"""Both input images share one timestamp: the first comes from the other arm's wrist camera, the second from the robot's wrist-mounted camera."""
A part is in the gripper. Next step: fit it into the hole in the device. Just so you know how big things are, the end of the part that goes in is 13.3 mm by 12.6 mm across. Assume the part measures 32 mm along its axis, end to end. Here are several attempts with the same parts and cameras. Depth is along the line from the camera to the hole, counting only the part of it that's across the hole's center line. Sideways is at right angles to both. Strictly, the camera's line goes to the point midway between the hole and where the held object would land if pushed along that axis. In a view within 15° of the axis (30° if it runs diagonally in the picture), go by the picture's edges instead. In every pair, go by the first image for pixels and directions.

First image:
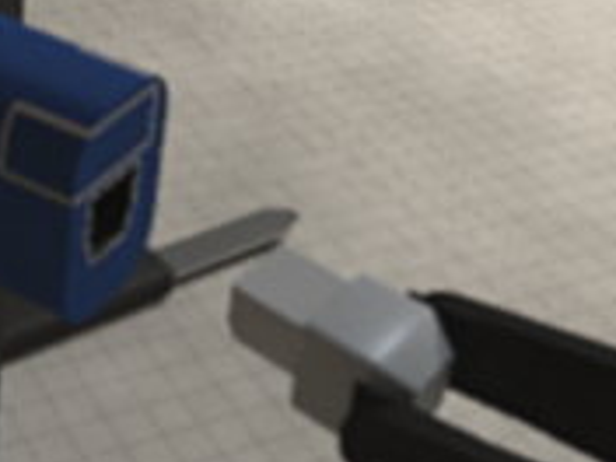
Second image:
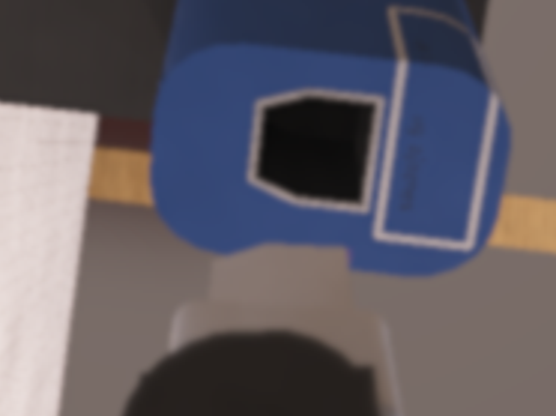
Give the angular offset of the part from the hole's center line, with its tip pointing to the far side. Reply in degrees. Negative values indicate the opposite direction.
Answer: 7
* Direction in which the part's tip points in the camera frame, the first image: [-0.75, -0.36, 0.55]

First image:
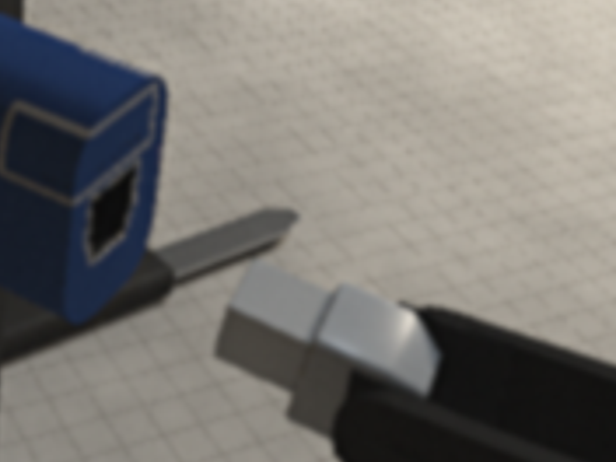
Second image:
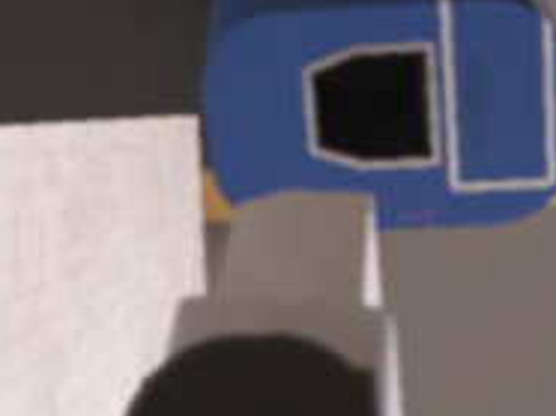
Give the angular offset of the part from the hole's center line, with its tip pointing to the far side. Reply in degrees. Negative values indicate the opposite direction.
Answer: -11
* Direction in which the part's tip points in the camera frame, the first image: [-0.90, -0.36, 0.25]

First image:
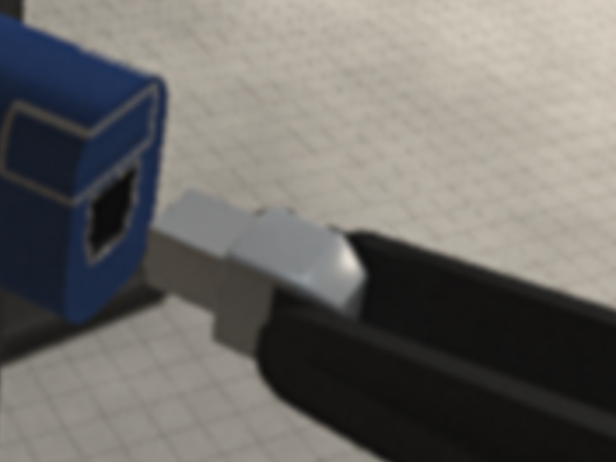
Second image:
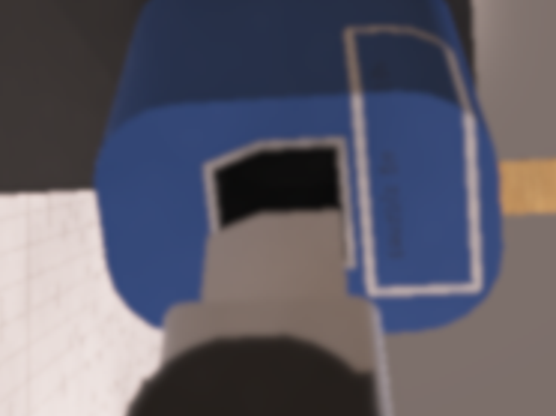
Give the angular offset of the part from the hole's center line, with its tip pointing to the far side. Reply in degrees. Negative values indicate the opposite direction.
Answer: 0
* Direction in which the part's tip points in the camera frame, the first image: [-0.85, -0.30, 0.44]

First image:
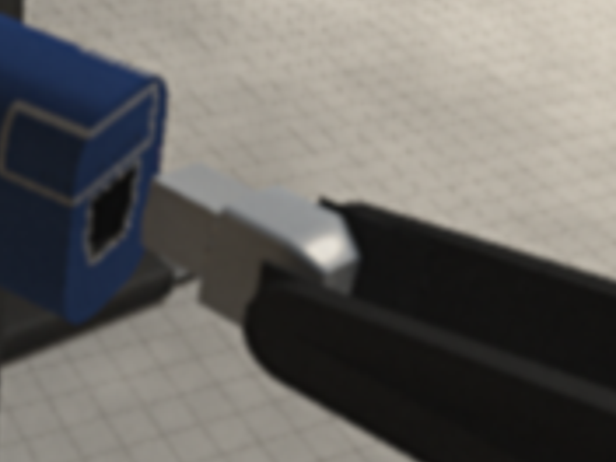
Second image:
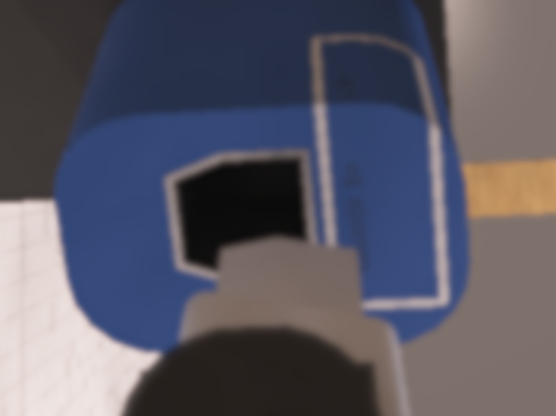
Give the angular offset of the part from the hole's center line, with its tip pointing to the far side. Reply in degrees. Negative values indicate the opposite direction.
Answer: 6
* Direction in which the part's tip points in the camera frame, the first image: [-0.77, -0.34, 0.54]
